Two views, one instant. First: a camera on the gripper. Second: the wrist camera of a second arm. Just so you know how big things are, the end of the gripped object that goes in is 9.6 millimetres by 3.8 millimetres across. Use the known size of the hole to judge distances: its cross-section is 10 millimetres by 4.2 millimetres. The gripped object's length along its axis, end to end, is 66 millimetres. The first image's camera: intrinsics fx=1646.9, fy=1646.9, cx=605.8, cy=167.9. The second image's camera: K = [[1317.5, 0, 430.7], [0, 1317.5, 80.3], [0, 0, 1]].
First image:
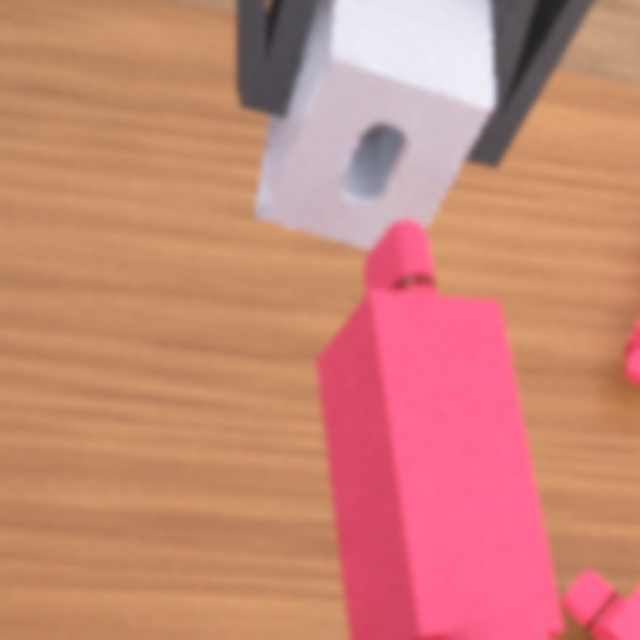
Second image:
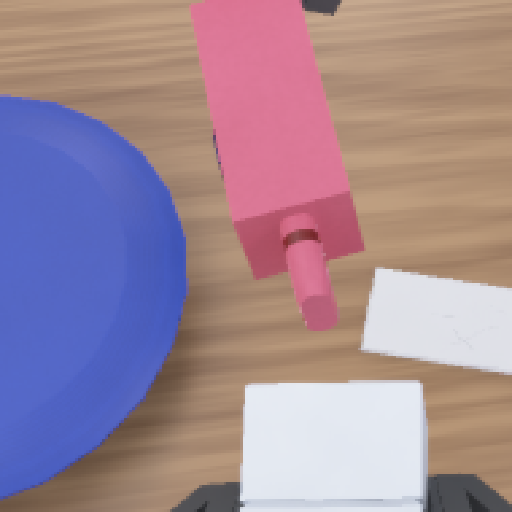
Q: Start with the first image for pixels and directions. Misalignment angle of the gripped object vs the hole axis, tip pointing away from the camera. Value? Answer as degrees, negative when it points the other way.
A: -16

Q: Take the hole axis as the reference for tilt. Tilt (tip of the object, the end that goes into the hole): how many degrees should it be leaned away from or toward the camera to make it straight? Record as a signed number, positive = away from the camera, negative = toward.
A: 16°

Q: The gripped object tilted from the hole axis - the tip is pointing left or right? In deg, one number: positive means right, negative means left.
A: -9

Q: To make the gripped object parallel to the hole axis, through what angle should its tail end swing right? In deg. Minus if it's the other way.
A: -9

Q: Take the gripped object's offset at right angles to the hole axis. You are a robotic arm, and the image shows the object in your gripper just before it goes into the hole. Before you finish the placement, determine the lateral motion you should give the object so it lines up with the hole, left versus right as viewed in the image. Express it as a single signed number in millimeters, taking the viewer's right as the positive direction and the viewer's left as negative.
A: -2.3 mm

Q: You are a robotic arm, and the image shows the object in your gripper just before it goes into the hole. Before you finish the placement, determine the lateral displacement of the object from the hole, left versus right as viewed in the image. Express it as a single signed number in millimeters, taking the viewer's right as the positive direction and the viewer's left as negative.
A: +2.3 mm

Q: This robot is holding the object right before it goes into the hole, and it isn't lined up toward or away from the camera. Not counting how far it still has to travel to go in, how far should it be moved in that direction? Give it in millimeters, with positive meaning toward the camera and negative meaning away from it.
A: +1.6 mm
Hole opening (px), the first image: (372, 164)
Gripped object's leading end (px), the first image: (393, 242)
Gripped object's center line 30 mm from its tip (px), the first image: (439, 540)
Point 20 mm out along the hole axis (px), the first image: (364, 306)
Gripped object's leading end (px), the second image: (319, 313)
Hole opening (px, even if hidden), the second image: (343, 404)
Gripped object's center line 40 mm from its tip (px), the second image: (253, 29)
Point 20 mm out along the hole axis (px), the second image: (346, 216)
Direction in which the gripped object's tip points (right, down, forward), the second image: [0.25, 0.77, -0.59]
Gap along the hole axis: 9.6 mm
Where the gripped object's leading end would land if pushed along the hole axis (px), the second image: (317, 406)
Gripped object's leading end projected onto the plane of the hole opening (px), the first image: (395, 178)

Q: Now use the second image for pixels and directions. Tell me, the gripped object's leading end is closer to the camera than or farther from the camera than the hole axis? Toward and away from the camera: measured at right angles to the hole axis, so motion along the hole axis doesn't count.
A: Farther

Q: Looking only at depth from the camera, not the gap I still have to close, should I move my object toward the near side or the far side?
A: Toward the near side.
